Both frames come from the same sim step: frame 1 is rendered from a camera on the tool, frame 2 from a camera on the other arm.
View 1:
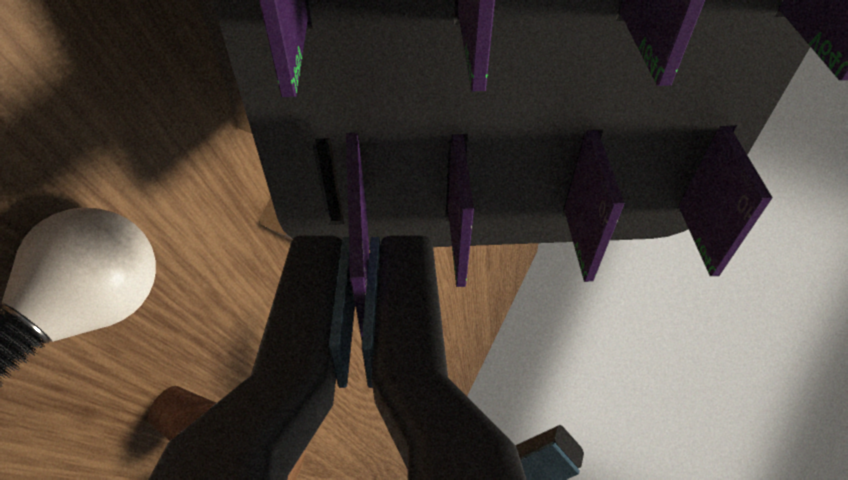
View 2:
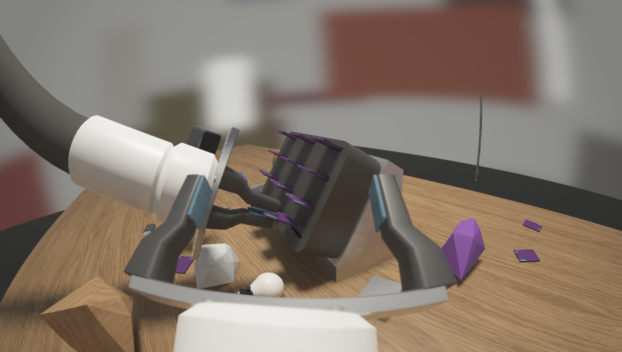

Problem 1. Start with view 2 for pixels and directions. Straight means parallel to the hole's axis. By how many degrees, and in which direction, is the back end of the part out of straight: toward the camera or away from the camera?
4°, toward the camera
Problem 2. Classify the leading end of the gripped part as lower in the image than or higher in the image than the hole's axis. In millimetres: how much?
Higher, 8 mm
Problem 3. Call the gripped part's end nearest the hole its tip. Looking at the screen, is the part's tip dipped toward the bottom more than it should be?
Yes
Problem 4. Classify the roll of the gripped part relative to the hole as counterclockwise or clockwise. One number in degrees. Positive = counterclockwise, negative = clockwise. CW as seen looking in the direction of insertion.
0
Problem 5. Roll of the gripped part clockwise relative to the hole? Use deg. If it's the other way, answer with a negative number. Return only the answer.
0
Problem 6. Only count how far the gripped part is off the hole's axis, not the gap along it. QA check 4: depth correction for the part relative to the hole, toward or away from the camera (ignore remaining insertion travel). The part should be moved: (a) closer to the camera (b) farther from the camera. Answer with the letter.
a
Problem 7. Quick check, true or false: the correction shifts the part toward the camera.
True
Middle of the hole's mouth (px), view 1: [329, 185]
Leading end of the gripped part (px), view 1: [357, 176]
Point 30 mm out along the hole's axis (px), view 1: [319, 304]
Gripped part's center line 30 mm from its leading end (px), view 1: [362, 307]
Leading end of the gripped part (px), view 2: [292, 221]
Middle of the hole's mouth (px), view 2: [295, 231]
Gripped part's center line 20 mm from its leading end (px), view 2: [273, 214]
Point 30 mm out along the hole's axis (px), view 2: [265, 223]
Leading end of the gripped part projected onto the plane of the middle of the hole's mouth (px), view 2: [296, 222]
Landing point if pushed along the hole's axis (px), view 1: [357, 163]
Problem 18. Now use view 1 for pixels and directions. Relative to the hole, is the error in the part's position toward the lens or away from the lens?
Toward the lens
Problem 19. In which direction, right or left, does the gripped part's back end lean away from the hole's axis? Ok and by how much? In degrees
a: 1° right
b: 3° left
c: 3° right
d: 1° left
c
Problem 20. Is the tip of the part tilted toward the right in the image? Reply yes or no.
no
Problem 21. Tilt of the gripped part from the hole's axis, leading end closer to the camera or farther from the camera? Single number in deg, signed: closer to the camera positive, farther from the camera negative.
2
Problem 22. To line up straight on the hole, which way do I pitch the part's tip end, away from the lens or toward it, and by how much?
Away from the lens, 2°
